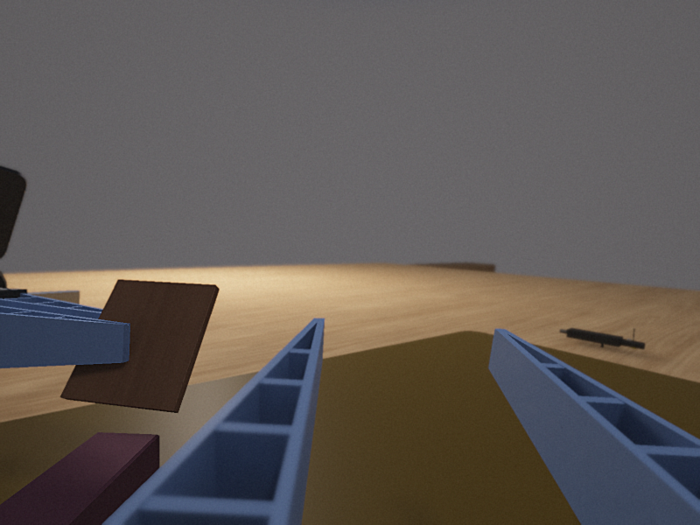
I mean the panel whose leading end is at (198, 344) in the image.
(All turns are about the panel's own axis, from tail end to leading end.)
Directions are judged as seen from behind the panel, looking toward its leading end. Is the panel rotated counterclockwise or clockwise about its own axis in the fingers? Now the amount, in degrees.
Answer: counterclockwise, 30 degrees

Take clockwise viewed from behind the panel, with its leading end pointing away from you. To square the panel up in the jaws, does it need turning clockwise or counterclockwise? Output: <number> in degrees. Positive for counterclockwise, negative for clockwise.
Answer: -30

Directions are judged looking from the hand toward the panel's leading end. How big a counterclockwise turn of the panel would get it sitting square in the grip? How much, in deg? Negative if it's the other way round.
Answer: -30

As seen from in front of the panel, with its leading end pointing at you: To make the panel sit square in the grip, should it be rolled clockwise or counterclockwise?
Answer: counterclockwise
